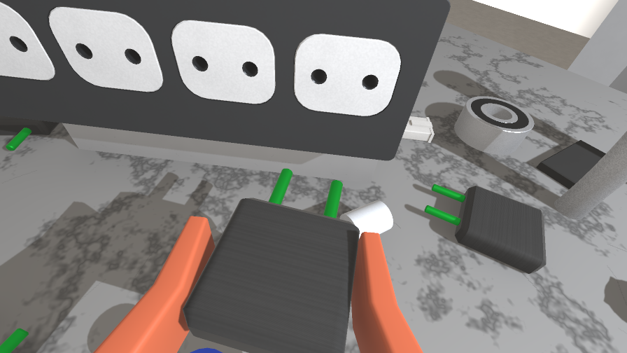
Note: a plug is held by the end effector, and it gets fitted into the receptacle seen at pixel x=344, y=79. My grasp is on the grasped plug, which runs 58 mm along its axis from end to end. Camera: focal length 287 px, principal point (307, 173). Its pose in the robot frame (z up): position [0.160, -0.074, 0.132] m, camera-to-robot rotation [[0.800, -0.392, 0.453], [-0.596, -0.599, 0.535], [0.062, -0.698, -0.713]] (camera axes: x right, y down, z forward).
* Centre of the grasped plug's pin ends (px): (312, 177)
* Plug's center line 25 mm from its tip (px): (294, 232)
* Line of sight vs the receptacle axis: 27°
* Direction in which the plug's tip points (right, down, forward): [0.23, -0.68, 0.70]
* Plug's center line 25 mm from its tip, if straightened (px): (304, 235)
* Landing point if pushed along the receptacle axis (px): (317, 134)
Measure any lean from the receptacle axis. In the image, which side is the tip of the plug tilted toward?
Right
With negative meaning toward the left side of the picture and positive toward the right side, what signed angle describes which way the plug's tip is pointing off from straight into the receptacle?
+7°
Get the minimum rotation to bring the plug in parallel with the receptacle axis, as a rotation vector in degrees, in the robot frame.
[0, 0, 7]
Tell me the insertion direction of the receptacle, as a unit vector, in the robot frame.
[0.68, 0.73, 0.00]
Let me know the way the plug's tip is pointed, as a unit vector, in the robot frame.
[0.77, 0.64, -0.01]
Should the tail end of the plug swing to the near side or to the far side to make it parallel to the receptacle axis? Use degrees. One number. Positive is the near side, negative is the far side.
-1
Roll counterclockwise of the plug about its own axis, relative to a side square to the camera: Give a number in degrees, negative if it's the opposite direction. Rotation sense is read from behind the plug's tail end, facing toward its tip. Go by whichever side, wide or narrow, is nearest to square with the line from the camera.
6
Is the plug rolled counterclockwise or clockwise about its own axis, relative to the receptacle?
Clockwise
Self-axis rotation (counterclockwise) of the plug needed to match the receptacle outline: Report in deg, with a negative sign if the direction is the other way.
2
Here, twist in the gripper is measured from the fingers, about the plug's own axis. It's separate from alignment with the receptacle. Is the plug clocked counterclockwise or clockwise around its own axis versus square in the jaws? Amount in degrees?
0°
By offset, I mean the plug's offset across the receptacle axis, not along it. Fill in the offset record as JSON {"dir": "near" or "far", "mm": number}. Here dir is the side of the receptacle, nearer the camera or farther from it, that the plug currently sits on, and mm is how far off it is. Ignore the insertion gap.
{"dir": "far", "mm": 26.1}
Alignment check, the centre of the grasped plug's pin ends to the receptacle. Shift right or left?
Right
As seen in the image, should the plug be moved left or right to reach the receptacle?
Right
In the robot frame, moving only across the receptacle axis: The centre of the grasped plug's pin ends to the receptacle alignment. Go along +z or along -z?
+z
